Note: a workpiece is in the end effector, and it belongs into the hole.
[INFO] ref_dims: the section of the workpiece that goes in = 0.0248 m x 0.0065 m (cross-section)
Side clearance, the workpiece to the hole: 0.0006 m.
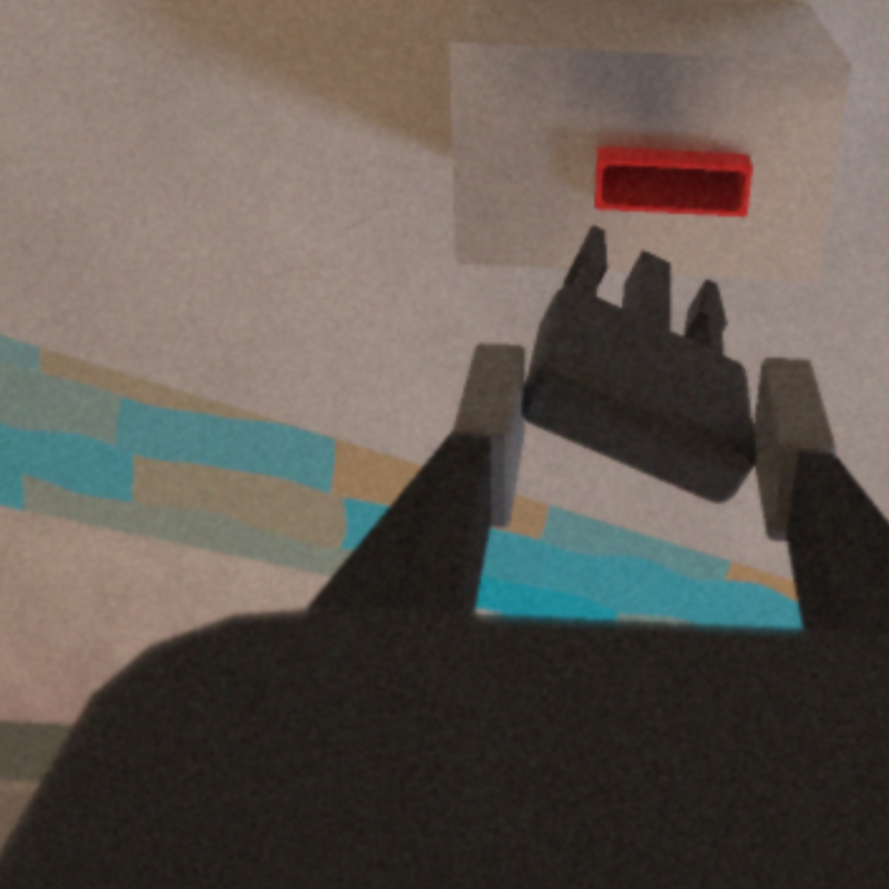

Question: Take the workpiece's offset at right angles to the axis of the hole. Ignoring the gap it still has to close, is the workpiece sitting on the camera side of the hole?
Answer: No

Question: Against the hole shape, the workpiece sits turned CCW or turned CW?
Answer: CW

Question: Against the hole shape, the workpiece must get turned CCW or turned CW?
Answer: CCW

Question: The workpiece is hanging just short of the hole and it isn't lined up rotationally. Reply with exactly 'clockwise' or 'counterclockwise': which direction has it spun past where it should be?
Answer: clockwise

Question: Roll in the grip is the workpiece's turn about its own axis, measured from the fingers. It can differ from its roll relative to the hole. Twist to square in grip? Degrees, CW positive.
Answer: -23°

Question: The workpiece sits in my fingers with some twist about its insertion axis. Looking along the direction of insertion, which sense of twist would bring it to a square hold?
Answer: Counterclockwise

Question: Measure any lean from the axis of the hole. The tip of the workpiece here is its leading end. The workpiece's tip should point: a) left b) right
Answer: a

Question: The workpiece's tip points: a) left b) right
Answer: b

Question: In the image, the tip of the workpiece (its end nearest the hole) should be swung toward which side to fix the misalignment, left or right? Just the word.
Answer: left

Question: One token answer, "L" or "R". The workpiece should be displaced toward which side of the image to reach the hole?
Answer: R

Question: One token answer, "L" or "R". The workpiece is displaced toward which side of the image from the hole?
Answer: L

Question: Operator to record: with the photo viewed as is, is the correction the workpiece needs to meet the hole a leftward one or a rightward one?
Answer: Rightward
